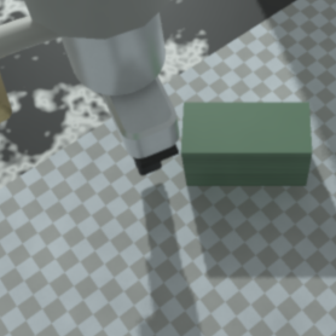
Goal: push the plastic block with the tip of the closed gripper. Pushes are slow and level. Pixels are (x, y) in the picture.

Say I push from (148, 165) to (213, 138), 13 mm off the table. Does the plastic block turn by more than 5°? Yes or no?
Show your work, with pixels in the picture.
In the picture, it goes mostly right.
The center of mass is at (246, 145). Projected to the push's height, it's at (246, 153).
The push's line passes above the center of mass.
Pushing right, above the center of mass, turns it clockwise.
Answer: Yes
